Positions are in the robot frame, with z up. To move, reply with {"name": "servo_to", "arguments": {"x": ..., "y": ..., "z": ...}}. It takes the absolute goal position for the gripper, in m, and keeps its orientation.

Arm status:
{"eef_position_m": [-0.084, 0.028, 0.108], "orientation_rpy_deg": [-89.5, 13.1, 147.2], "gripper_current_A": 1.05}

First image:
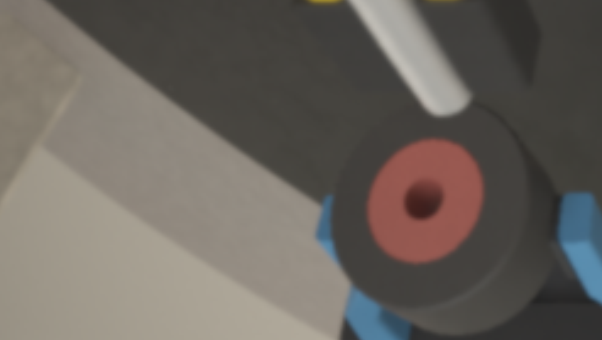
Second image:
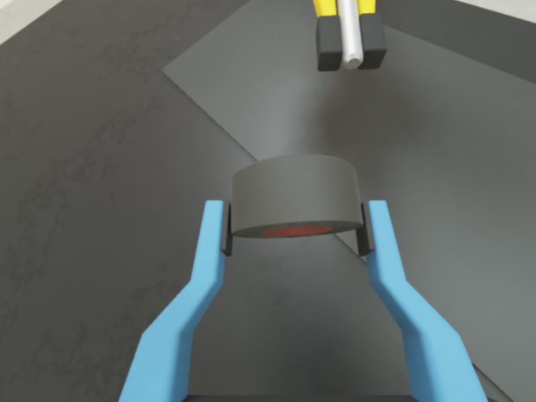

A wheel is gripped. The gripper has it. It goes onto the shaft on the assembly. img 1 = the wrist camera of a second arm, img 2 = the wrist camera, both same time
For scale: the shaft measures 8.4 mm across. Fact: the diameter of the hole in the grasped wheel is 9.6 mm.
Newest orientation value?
[-89.5, 13.1, 147.2]
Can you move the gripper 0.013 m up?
{"name": "servo_to", "arguments": {"x": -0.084, "y": 0.028, "z": 0.121}}
